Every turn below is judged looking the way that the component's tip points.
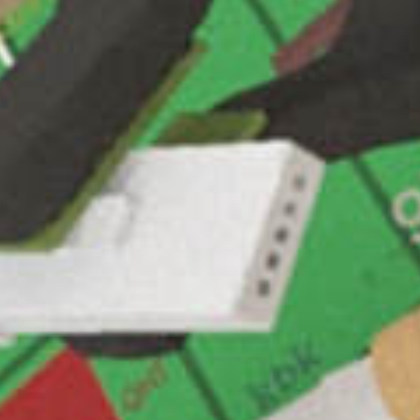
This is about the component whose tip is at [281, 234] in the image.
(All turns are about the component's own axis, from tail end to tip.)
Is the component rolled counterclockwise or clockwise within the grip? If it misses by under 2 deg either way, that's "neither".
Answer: clockwise
